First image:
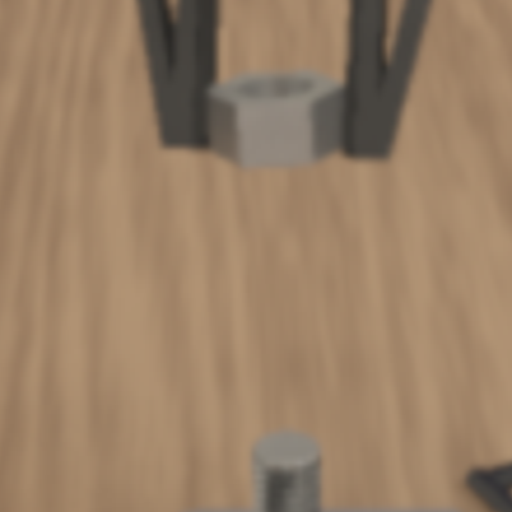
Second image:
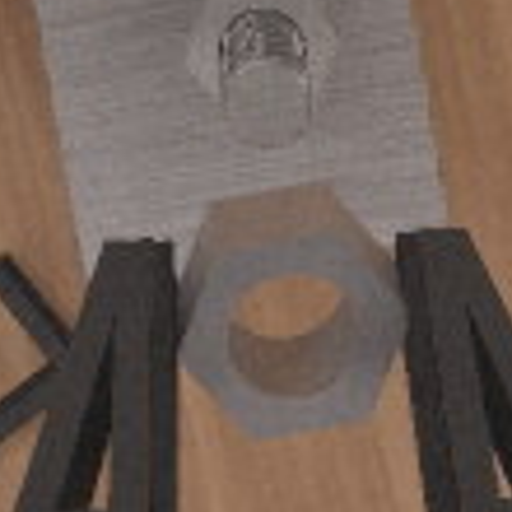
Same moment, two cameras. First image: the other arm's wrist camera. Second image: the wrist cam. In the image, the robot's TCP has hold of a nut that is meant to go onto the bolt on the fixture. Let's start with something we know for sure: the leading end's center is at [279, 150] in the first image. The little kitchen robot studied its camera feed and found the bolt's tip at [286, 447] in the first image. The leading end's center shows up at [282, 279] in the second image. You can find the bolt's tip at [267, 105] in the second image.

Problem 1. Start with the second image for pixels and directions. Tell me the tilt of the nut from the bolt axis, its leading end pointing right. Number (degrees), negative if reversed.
-3.8

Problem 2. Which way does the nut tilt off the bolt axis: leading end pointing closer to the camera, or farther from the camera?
closer

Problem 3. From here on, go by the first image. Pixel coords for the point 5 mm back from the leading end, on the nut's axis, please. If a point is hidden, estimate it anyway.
[277, 113]

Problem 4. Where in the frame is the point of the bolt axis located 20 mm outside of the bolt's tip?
[283, 322]

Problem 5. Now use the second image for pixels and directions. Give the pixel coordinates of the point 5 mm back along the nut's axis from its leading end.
[289, 312]

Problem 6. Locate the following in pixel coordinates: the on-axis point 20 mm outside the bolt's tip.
[272, 170]

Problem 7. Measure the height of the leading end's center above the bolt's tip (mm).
45.8 mm

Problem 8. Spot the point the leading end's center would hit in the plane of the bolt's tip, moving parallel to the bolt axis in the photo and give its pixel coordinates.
[267, 104]

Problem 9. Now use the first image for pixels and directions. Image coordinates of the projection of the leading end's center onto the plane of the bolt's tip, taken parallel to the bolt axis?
[285, 447]
